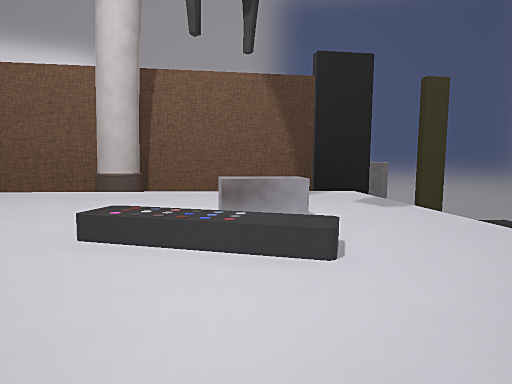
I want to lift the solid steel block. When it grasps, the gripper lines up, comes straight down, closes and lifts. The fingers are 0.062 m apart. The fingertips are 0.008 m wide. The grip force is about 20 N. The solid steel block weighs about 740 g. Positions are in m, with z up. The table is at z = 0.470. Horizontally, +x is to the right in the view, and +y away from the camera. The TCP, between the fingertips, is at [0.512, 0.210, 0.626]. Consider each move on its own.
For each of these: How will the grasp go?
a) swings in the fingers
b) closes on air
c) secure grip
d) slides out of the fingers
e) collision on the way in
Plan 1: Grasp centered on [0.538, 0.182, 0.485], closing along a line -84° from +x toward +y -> e
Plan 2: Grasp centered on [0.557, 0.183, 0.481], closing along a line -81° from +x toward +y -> e
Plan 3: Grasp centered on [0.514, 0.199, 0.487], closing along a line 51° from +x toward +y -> d
